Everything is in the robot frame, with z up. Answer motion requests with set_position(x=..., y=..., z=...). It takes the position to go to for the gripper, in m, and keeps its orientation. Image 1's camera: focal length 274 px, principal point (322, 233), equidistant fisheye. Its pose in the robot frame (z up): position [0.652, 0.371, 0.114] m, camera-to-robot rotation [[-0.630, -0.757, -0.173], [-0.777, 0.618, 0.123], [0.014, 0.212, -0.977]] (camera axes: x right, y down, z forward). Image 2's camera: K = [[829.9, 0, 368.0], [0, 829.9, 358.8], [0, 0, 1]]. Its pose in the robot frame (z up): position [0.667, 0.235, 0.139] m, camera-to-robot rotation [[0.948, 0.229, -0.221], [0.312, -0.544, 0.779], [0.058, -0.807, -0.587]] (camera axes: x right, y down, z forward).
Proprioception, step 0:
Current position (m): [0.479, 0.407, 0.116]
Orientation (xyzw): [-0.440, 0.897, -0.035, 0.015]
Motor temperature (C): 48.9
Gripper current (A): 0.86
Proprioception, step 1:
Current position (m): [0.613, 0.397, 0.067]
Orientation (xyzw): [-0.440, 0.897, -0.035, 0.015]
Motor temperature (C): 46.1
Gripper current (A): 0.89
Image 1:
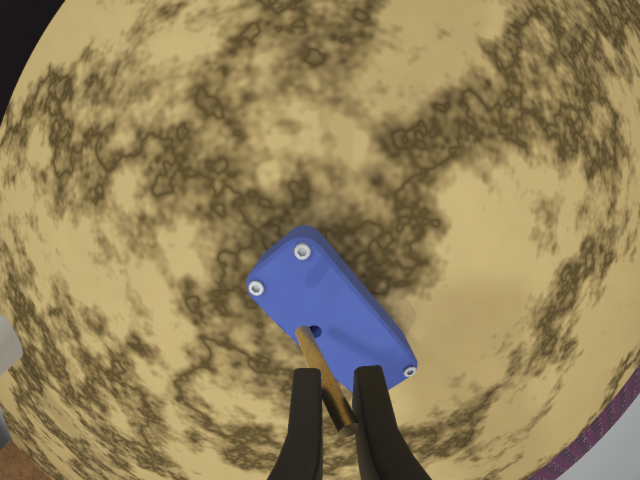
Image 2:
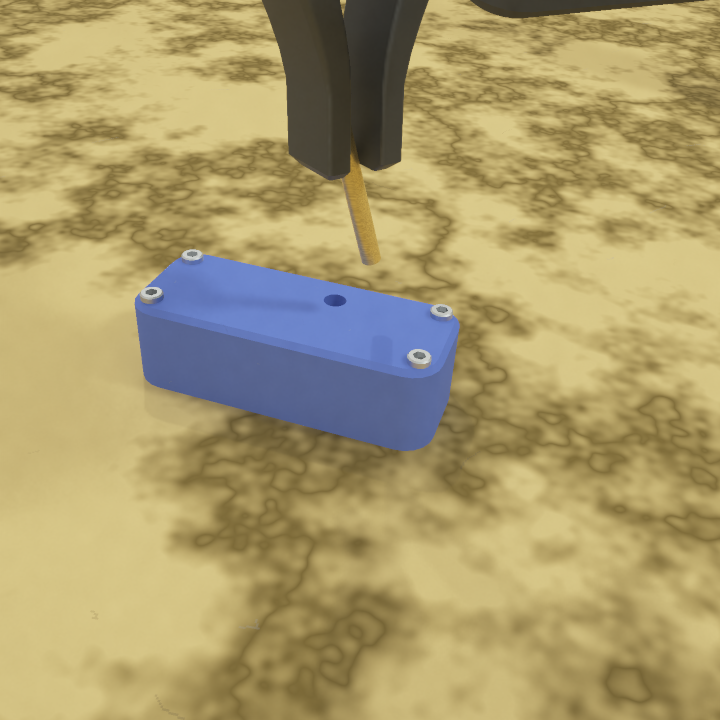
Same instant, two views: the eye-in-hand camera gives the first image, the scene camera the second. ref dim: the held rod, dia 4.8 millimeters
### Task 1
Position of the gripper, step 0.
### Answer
[0.479, 0.407, 0.116]

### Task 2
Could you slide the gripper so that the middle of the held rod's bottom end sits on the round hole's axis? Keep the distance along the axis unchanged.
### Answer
set_position(x=0.603, y=0.401, z=0.067)

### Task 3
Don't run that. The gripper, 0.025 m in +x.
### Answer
set_position(x=0.638, y=0.397, z=0.067)
